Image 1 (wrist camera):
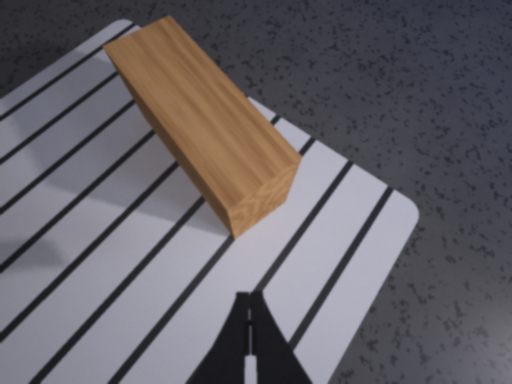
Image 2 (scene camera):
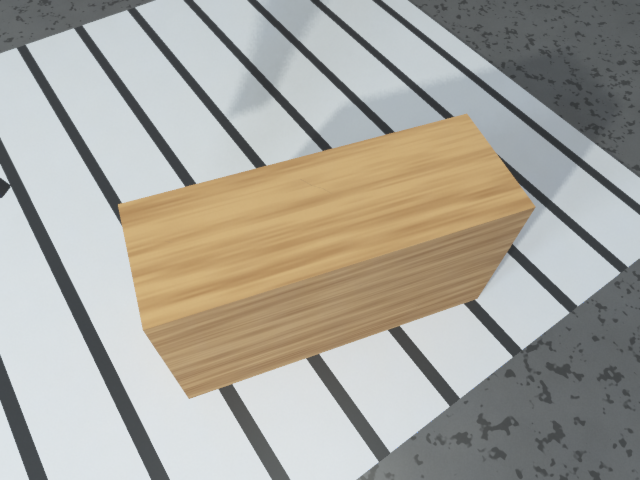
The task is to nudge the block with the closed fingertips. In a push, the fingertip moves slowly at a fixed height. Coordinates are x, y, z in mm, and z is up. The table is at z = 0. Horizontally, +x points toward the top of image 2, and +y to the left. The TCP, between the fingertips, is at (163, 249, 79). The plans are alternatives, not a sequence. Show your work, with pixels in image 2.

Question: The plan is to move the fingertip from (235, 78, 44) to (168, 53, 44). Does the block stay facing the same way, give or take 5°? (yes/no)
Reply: Center of mass: (325, 258)
Path: (396, 139) to (461, 246)
Looking along the push, its line passes 62 mm left of the center of mass.
Pushing on the left turns it clockwise.
Answer: no

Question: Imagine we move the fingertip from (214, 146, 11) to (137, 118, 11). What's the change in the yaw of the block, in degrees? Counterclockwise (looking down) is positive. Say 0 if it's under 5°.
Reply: Center of mass: (325, 258)
Path: (270, 204) to (321, 334)
Looking along the push, its line passes 10 mm right of the center of mass.
Pushing on the right turns it counterclockwise.
Answer: 33

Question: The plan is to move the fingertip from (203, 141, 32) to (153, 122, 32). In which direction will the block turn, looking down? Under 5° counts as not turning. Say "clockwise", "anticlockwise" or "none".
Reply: Center of mass: (325, 258)
Path: (277, 197) to (312, 283)
Looking along the push, its line passes 8 mm right of the center of mass.
Pushing on the right turns it counterclockwise.
Answer: anticlockwise

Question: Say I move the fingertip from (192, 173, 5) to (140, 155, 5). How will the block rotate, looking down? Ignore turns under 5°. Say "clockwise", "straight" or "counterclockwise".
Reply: Center of mass: (325, 258)
Path: (221, 243) to (245, 332)
Looking along the push, its line passes 44 mm right of the center of mass.
Pushing on the right turns it counterclockwise.
Answer: counterclockwise
